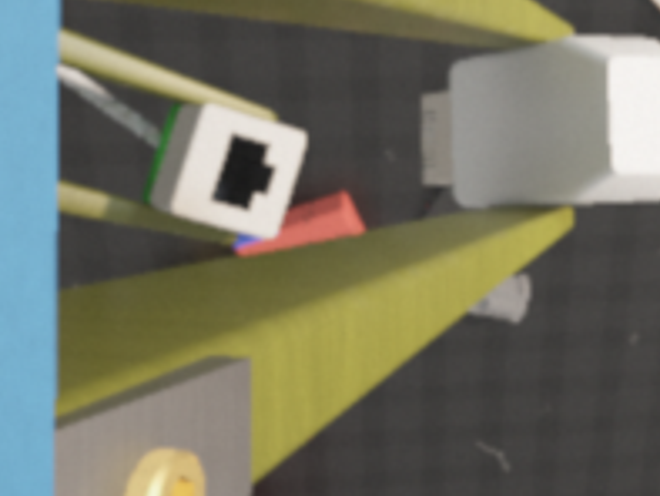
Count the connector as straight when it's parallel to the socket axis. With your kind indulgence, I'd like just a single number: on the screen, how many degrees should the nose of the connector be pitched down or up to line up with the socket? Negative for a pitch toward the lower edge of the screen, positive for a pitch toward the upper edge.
+5°

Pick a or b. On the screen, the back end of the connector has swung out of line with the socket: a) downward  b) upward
b

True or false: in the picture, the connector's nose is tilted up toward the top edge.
False

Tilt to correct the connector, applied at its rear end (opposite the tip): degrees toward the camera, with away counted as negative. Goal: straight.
2°

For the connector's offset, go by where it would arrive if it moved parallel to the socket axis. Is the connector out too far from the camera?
Yes

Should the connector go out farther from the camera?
No

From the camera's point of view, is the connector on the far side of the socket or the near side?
The far side

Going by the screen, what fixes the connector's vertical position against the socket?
Bring it lower

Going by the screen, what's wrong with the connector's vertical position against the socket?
It's high

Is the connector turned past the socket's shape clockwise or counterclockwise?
counterclockwise

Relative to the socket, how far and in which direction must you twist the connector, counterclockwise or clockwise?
Twist it 18° clockwise.
